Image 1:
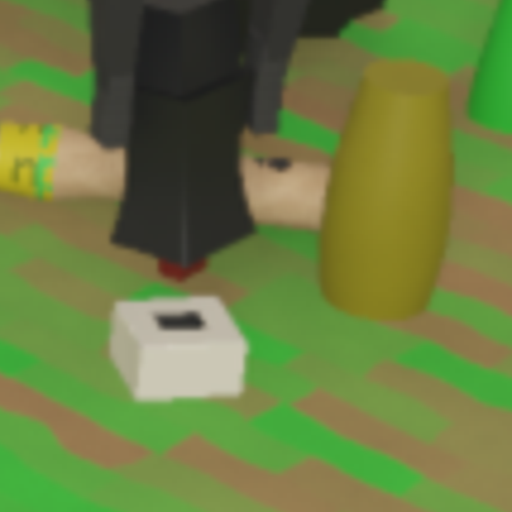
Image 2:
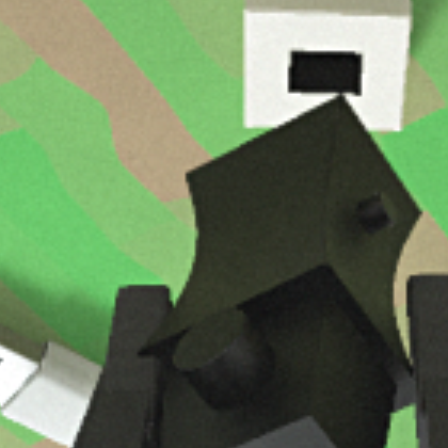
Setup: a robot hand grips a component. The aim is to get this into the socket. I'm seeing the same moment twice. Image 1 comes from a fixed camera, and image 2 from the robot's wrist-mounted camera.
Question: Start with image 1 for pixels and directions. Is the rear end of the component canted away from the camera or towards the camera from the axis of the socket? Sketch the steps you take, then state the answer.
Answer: If it were straight, the component would be seen about 61° from end-on
It's seen about 65° from end-on
Its rear end leans 65 - 61 = 4° away from the camera, so its leading end points towards the camera
So: away
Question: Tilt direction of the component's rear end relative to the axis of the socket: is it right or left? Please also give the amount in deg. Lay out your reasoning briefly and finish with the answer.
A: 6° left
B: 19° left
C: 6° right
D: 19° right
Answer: Leading end at (183, 272)
50 mm back along its center line: (183, 37)
If it were straight, that would be at (209, 46)
The difference has a component of 26.1 px left
At about 5.33 px/mm, that's 26.1 / 5.33 = 4.9 mm
Its rear end leans asin(4.9 / 50) = 6° that way, so its leading end points right
So: A
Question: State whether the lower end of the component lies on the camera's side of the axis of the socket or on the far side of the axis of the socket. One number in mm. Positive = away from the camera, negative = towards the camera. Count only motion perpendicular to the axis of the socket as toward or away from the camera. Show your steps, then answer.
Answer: Image 1: leading end at (183, 272), socket at (180, 321)
Image 2: leading end at (308, 162), socket at (325, 72)
Let g be the gap along the axis, d the offset away from image 1's camera, and s the offset to the right in image 1
s ≈ -0.5 mm
In image 1 it looks 9.8 mm out along the axis: 0.87 g + 0.5 d = 9.8
In image 2 it looks 11.3 mm out along the axis: 0.55 g - 0.77 d + 0.34 s = 11.3
Solving: g = 14.1 mm, d = -4.9 mm
So: -4.9
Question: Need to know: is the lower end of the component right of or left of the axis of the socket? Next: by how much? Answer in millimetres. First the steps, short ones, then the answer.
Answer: Leading end at (183, 272), socket at (180, 321)
Gap along the axis ≈ 14.1 mm
Pushed straight in, it lands at (176, 333)
Its miss has a component of 2.3 px left
Scale that way ≈ 5.09 px/mm
Offset = 2.3 / 5.09 = 0.5 mm
So: 0.5 mm left
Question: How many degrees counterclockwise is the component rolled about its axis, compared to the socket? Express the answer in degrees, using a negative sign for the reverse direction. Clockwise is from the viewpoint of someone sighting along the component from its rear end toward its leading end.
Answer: 34
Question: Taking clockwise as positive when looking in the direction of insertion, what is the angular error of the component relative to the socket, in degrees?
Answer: -34°
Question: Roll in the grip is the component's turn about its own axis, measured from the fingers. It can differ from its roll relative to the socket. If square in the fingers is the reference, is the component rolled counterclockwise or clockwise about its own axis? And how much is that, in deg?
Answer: 29° counterclockwise
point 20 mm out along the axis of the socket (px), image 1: (189, 235)
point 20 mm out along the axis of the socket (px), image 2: (326, 163)
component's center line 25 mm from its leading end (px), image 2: (293, 277)
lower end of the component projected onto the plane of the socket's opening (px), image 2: (308, 99)
